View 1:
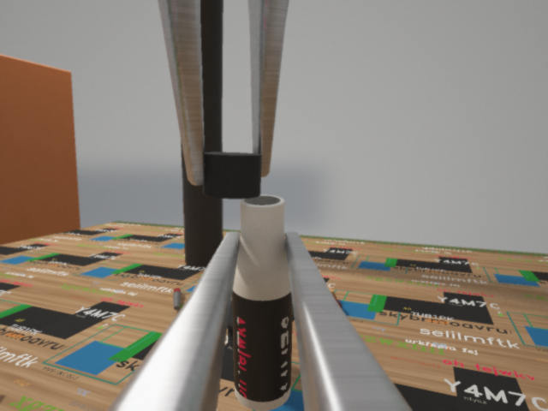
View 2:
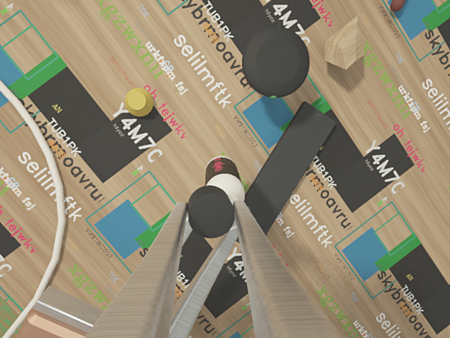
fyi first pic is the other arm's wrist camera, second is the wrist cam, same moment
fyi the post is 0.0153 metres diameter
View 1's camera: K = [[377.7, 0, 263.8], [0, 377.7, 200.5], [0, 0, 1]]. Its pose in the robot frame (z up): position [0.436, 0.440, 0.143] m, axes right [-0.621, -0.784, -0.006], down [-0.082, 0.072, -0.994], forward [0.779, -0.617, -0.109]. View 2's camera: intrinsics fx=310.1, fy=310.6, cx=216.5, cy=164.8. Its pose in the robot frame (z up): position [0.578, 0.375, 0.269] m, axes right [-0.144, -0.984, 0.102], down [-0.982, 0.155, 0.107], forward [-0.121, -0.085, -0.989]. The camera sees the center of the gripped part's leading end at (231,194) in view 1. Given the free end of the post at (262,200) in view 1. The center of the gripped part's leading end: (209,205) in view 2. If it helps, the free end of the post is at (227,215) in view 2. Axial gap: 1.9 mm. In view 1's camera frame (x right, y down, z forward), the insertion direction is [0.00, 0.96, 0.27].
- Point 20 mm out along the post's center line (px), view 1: (262,141)
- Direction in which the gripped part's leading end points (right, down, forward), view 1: [-0.03, 0.98, 0.17]
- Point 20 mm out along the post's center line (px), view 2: (230,235)
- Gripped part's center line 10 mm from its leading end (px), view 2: (211,213)
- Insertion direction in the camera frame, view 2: [-0.02, -0.25, 0.97]
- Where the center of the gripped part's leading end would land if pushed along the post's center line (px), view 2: (209,204)
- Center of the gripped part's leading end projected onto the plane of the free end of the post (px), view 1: (232,199)

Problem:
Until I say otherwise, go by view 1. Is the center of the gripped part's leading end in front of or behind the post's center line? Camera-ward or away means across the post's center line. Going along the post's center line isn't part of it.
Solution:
Behind

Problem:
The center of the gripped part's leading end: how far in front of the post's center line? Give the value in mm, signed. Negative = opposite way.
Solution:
-1.0

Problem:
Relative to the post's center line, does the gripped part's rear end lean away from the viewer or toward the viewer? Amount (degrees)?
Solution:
5.6° away

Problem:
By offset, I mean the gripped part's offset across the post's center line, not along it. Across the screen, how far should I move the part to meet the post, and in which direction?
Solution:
10.3 mm to the right

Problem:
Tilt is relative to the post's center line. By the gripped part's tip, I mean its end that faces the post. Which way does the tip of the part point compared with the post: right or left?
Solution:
Left

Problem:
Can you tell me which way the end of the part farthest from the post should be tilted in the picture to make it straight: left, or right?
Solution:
Left
